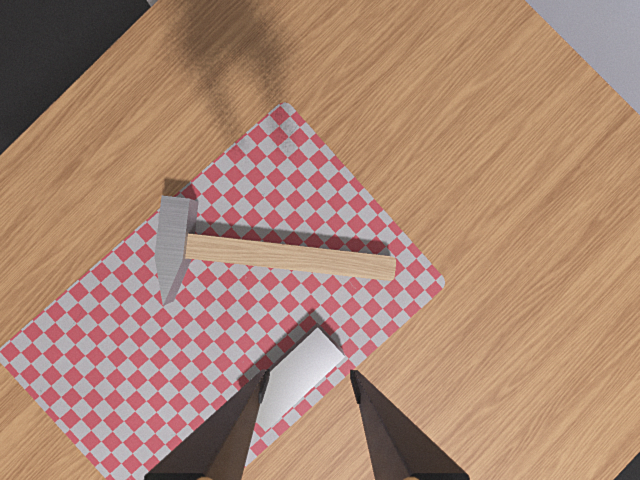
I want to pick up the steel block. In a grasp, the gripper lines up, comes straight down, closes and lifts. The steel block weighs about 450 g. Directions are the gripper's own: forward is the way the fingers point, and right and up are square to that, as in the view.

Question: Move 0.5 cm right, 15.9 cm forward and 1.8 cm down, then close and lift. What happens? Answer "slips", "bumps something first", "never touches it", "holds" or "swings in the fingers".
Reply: slips

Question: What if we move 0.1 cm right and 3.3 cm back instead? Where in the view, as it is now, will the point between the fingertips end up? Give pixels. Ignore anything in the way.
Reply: (312, 410)

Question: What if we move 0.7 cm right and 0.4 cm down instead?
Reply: (325, 383)

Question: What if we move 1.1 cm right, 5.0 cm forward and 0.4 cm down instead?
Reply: (329, 348)

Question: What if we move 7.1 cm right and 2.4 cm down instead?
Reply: (475, 432)

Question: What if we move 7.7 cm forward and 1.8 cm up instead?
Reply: (311, 301)

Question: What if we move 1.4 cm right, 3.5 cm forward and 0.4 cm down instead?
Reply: (337, 356)

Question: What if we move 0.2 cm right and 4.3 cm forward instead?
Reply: (314, 344)

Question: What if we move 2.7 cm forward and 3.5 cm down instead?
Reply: (309, 424)
